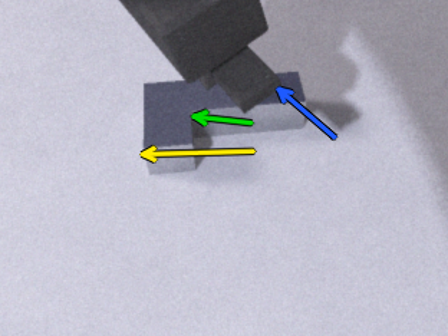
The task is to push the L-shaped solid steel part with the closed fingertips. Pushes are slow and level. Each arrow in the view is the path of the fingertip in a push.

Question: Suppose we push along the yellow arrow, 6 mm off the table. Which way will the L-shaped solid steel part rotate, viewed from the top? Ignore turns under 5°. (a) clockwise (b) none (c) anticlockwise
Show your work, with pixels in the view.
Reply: The push goes from (253, 151) to (142, 154).
In the view, it goes mostly left.
The center of mass is at (213, 113). Projected to the push's height, it's at (213, 121).
The push's line passes below the center of mass.
Pushing left, below the center of mass, turns it clockwise.
Answer: a
